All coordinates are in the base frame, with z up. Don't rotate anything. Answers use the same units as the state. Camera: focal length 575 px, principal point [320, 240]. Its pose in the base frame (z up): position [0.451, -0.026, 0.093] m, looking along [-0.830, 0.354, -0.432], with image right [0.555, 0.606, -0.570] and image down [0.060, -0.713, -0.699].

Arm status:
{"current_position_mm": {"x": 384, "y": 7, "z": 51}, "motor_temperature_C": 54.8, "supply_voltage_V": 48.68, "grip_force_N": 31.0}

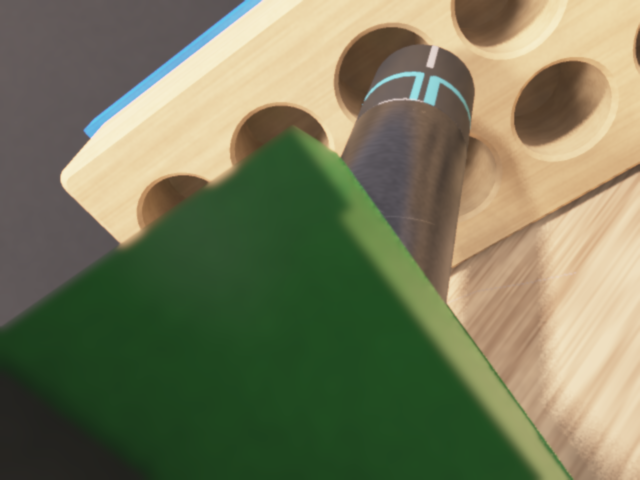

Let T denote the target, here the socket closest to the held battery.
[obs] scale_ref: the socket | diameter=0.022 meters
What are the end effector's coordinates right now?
{"x": 384, "y": 7, "z": 51}
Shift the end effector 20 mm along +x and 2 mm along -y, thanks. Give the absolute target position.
{"x": 404, "y": 5, "z": 51}
